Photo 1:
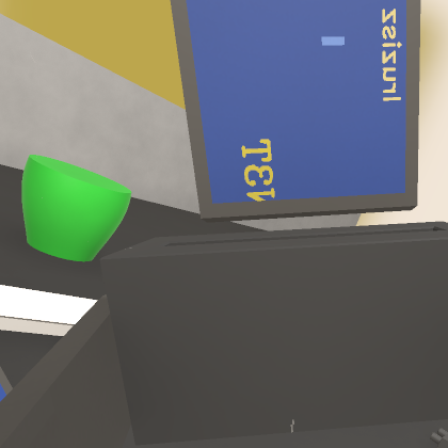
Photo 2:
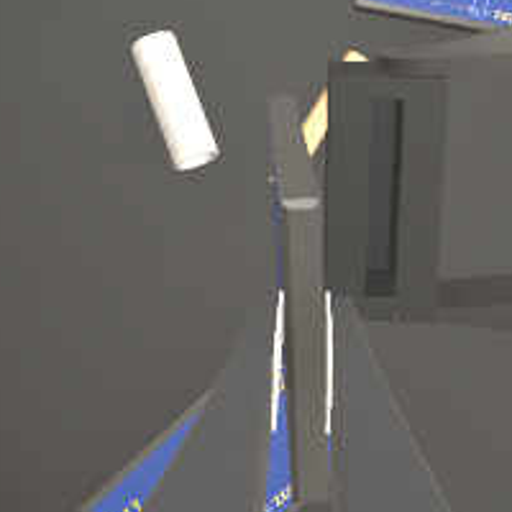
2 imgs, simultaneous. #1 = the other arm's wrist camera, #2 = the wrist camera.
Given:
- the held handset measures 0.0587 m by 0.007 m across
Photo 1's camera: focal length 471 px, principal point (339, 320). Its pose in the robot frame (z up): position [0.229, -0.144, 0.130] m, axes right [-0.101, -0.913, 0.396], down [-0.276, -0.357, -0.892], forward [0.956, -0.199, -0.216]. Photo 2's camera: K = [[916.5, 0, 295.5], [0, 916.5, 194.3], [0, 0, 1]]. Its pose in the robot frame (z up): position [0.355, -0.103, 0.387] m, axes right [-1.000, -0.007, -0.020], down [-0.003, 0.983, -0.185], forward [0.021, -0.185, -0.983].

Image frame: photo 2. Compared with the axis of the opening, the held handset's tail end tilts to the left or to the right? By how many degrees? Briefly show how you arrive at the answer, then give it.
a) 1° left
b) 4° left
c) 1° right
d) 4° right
Leading end at (285, 194)
50 mm back along its center line: (292, 251)
If it were straight, that would be at (278, 251)
The difference has a component of 13.7 px to the right
At about 4.2 px/mm, that's 13.7 / 4.2 = 3.3 mm
Its tail end leans asin(3.3 / 50) = 4° that way, so its leading end points to the left
Final answer: d

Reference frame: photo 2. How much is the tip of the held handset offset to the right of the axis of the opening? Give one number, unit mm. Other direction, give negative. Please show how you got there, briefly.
Leading end at (285, 194), opening at (383, 202)
Gap along the axis ≈ 2.5 mm
Pushed straight in, it lands at (285, 192)
Its miss has a component of 96.8 px to the left
Scale that way ≈ 3.41 px/mm
Offset = 96.8 / 3.41 = 28.4 mm
Final answer: -28.4

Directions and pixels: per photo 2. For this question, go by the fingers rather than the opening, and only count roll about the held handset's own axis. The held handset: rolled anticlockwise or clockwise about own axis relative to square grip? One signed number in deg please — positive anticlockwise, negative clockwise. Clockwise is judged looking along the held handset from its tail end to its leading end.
4

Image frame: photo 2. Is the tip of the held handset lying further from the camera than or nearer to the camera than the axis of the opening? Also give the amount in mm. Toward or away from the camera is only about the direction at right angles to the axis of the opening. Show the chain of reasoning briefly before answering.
Photo 2: leading end at (285, 194), opening at (383, 202)
Photo 1: leading end at (311, 215), opening at (304, 235)
Let g be the gap along the axis, d the offset away from photo 2's camera, and s the offset to the right in photo 2
s ≈ -28.4 mm
In photo 2 it looks -9.2 mm out along the axis: 0.29 g + 0.94 d + 0.18 s = -9.2
In photo 1 it looks 5.5 mm out along the axis: 0.99 g - 0.01 d - 0.1 s = 5.5
Solving: g = 2.6 mm, d = -5.2 mm
Final answer: Nearer, 5.2 mm

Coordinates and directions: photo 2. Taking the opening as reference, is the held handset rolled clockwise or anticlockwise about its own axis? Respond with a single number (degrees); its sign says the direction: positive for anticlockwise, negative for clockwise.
3
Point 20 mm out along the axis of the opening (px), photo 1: (297, 139)
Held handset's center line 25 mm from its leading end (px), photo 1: (305, 117)
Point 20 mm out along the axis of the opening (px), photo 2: (388, 222)
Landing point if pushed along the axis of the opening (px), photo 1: (311, 224)
